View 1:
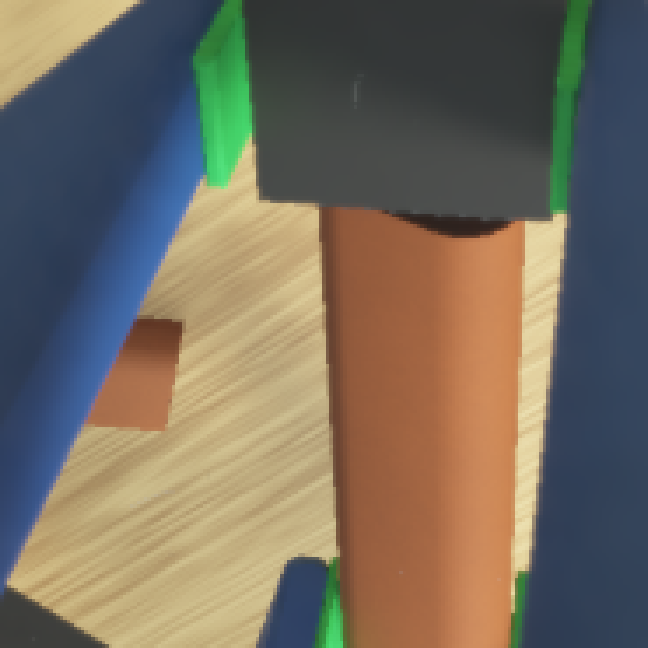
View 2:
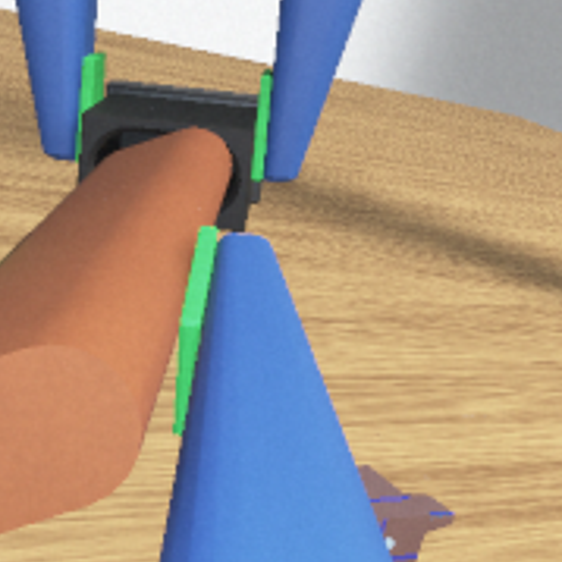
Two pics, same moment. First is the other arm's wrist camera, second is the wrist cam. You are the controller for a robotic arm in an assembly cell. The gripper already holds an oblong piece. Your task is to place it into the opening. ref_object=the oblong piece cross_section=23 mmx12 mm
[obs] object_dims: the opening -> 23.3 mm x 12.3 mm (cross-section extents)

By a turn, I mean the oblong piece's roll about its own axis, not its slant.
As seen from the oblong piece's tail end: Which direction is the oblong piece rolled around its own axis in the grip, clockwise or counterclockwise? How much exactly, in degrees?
counterclockwise, 25°

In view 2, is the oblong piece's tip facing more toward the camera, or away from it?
away
